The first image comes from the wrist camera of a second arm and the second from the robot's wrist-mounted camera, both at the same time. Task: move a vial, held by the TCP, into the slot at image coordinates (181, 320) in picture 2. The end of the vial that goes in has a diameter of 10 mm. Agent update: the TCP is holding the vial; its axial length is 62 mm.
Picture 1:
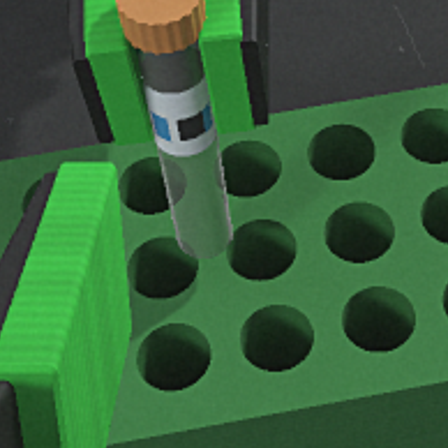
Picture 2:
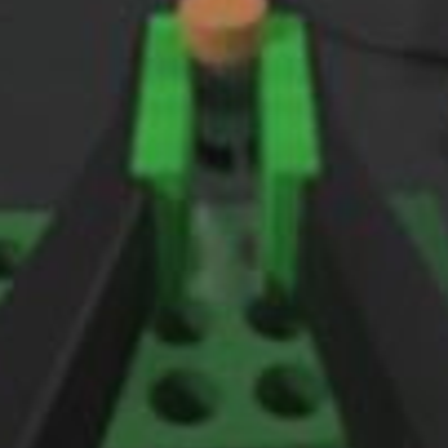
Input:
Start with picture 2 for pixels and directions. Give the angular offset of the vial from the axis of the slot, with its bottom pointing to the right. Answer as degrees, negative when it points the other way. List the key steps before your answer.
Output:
Bottom at [232, 292]
50 mm back along its center line: [225, 73]
If it were straight, that would be at [233, 62]
The difference has a component of 8.4 px to the left
At about 6.61 px/mm, that's 8.4 / 6.61 = 1.3 mm
Its upper end leans asin(1.3 / 50) = 1° that way, so its bottom points to the right
Final answer: +1
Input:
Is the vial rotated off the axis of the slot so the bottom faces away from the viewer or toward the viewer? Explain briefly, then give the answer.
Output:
If it were straight, the vial would be seen about 44° from end-on
It's seen about 41° from end-on
Its upper end leans 44 - 41 = 3° toward the viewer, so its bottom points away from the viewer
Final answer: Away
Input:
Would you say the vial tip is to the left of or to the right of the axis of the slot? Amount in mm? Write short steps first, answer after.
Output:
Bottom at [232, 292], slot at [181, 320]
Gap along the axis ≈ 7.2 mm
Pushed straight in, it lands at [231, 318]
Its miss has a component of 50.8 px to the right
Scale that way ≈ 5.35 px/mm
Offset = 50.8 / 5.35 = 9.5 mm
Final answer: Right, 9.5 mm
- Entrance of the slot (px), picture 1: [261, 249]
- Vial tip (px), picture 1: [205, 237]
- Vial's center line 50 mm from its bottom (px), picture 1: [170, 50]
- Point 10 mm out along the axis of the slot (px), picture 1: [256, 221]
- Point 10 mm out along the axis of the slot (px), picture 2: [179, 283]
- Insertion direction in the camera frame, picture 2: [0.00, 0.86, 0.51]
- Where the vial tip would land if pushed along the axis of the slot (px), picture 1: [210, 257]
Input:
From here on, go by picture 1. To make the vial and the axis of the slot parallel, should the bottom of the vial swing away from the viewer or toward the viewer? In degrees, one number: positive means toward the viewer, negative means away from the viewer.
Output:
-3
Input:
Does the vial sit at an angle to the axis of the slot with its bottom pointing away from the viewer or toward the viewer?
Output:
Toward
